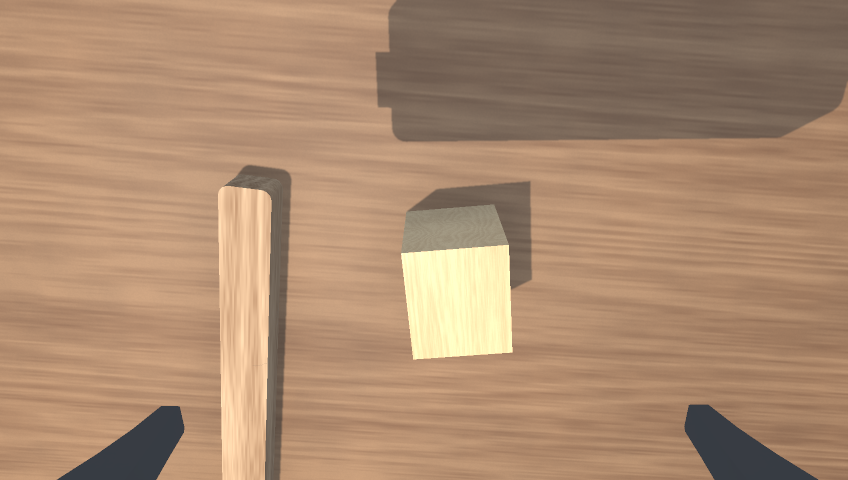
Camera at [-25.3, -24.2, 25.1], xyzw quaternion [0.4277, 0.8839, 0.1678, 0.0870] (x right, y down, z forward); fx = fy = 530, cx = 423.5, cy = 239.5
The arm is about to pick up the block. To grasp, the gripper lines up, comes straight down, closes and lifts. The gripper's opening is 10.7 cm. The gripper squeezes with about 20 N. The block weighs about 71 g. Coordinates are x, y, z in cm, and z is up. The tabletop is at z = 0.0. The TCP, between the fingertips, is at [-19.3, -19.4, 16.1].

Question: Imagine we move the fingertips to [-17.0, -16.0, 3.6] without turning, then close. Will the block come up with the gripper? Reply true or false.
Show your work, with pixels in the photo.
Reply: Open fingertips: [338, 301] and [572, 299]
Their height above the table: 3.6 cm
Way in: clear.
The fingers overlap it by 1.7 cm from their tips.
Width at the pads: 4.3 cm
Once gripped, the pads press on it head-on.
Weight: about 71 g
Center of mass: [455, 277], 0.7 cm horizontally from the middle of where it's gripped
The pads can hold that.
Answer: true

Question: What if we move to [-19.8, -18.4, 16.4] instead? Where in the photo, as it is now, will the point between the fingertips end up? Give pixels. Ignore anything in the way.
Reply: [482, 436]

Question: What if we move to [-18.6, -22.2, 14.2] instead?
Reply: [321, 321]

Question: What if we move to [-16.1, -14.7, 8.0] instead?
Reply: [473, 388]
